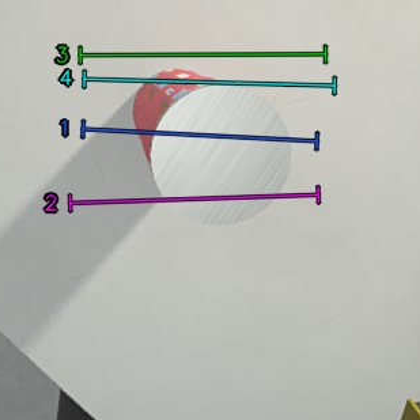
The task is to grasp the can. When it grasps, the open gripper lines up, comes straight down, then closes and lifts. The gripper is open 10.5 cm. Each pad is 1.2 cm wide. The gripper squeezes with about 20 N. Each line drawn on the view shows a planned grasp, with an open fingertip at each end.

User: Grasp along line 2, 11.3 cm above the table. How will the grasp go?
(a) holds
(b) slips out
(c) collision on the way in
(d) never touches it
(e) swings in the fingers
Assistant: b
